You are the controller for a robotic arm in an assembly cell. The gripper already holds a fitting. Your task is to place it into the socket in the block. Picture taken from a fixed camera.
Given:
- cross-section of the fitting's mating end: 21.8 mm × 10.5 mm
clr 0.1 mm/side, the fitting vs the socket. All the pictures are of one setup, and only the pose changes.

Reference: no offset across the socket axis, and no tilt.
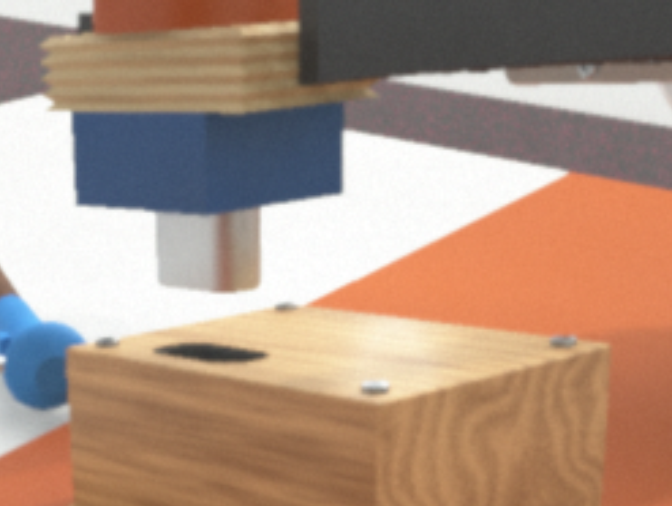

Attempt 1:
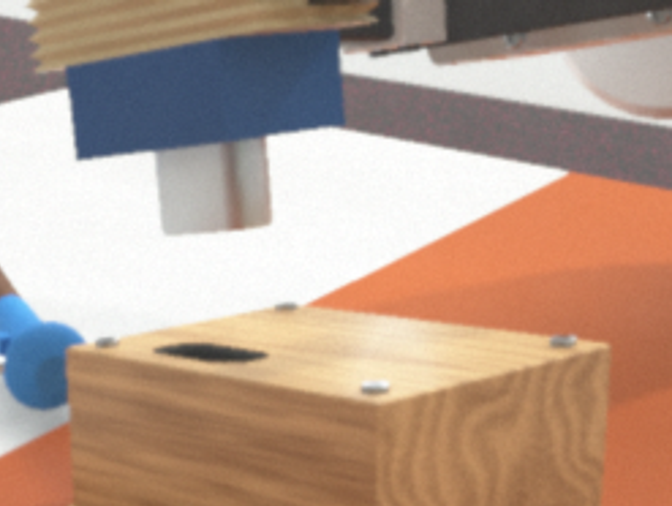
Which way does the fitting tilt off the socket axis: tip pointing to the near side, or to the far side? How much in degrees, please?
4 degrees to the near side
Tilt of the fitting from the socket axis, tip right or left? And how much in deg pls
4 degrees right
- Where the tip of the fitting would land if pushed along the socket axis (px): (219, 350)
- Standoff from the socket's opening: 20.8 mm
